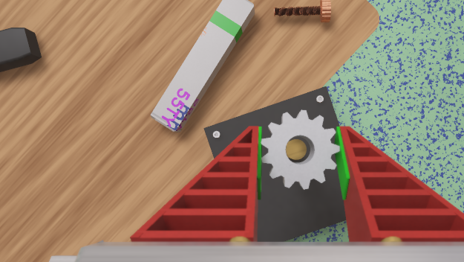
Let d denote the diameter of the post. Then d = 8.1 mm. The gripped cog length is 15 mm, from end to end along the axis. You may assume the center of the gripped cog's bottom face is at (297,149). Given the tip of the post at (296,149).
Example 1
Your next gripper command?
It's lined up and straight, so push it straight on.
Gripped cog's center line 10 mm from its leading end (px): (299,149)
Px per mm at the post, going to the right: 2.6
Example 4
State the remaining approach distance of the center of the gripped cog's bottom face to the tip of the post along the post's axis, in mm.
Unclear from nearly end-on: about 0 to 14 mm. A look from the side would help.
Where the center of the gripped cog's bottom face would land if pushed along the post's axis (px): (295,149)
